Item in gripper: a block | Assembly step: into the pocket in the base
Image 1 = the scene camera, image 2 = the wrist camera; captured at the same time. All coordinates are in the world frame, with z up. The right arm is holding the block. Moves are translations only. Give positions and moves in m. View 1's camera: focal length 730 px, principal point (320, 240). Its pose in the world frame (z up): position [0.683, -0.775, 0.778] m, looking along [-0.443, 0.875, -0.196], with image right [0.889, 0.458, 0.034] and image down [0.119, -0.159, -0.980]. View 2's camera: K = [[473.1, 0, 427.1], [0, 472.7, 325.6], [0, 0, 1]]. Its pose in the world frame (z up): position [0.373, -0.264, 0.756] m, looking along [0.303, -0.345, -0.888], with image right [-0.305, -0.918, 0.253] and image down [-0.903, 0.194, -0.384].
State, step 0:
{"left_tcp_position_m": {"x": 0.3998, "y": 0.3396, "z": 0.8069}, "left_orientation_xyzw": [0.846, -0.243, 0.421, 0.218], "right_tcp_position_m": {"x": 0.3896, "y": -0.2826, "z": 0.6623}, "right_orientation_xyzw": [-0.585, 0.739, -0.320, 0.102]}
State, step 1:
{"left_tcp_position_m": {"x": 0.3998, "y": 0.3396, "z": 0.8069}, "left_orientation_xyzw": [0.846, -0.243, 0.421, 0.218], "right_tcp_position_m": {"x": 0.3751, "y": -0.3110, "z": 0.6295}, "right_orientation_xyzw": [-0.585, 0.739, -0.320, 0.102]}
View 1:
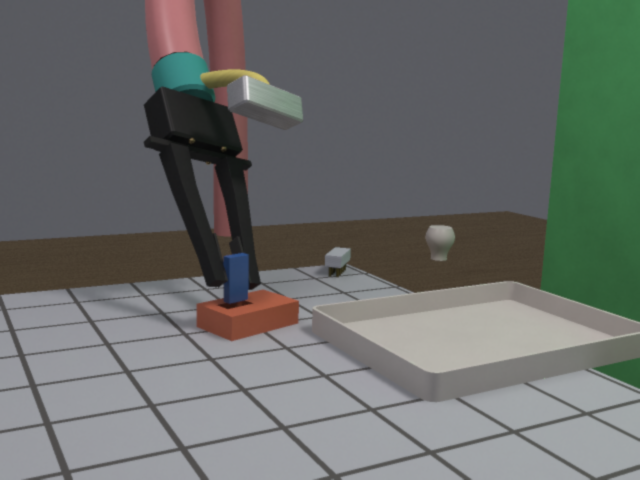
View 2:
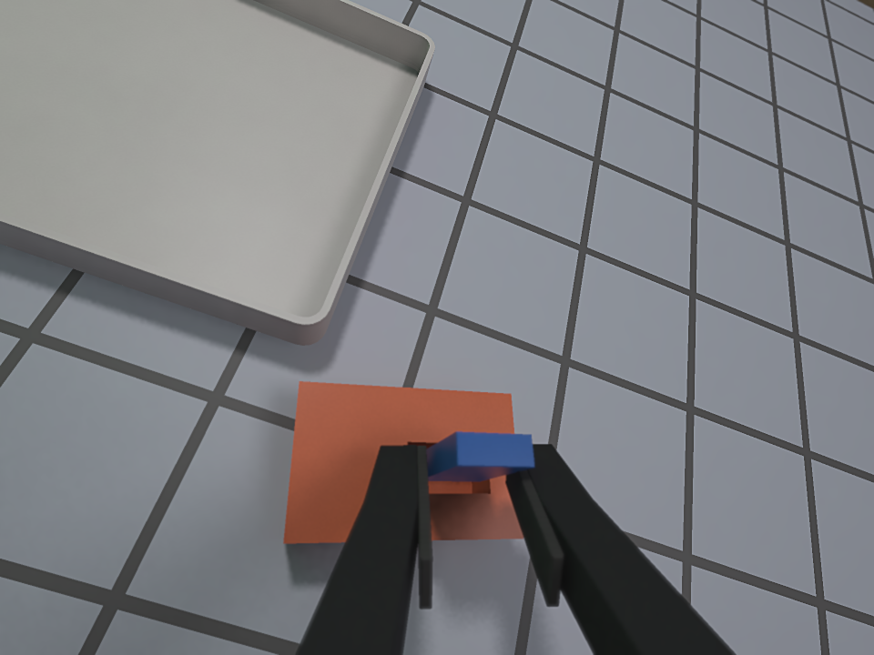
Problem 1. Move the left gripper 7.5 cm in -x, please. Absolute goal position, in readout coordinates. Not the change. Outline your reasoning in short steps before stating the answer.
Now at {"x": 0.3998, "y": 0.3396, "z": 0.8069}
Move by {"x": -0.0750, "y": 0.0000, "z": 0.0000}
x: 0.3998 - 0.0750 = 0.3248
y: 0.3396 + 0.0000 = 0.3396
z: 0.8069 + 0.0000 = 0.8069
So: {"x": 0.3248, "y": 0.3396, "z": 0.8069}
